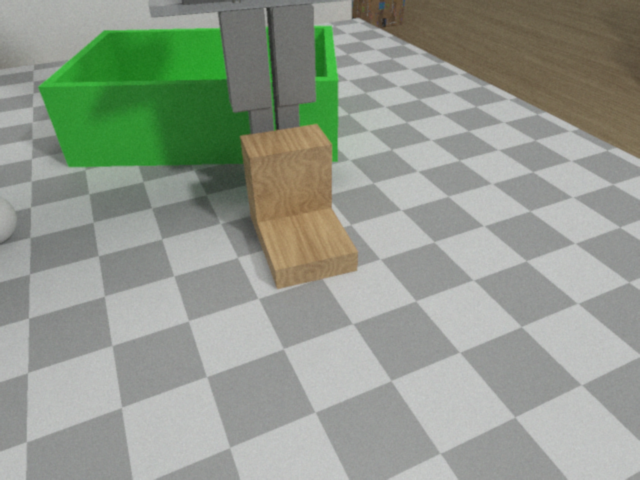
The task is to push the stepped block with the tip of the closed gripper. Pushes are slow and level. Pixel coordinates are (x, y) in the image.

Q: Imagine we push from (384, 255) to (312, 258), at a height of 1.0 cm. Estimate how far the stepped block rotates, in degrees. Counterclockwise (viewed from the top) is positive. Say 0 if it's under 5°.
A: -38
